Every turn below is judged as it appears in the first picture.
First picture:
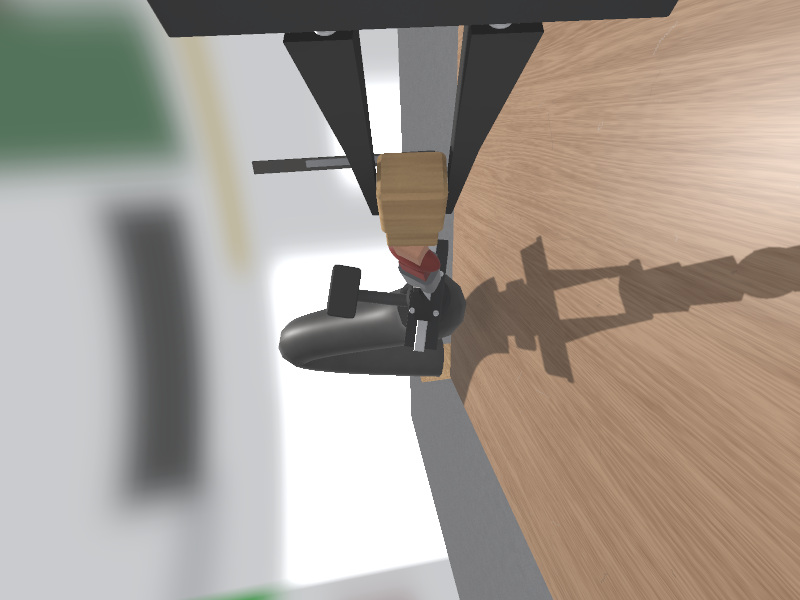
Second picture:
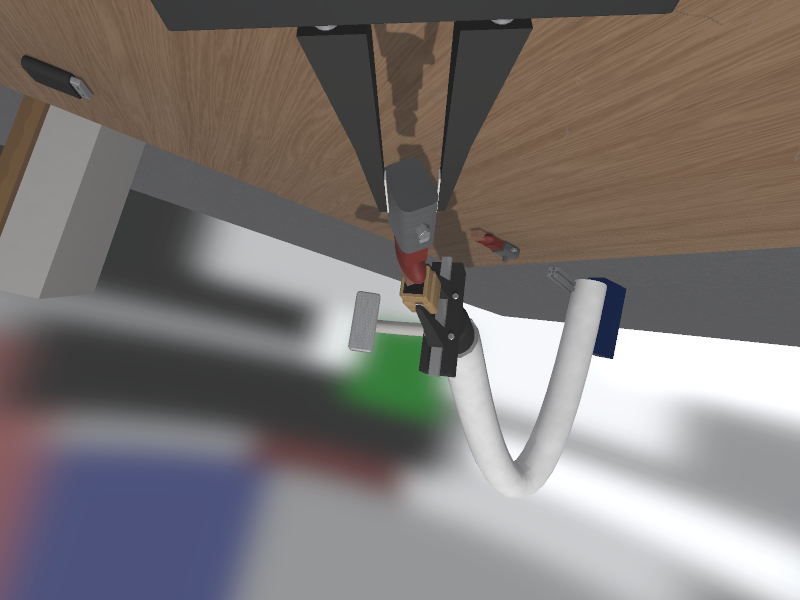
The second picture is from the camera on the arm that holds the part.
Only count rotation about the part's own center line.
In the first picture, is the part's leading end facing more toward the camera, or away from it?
toward
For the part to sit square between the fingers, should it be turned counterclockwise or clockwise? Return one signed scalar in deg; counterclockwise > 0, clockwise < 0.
21
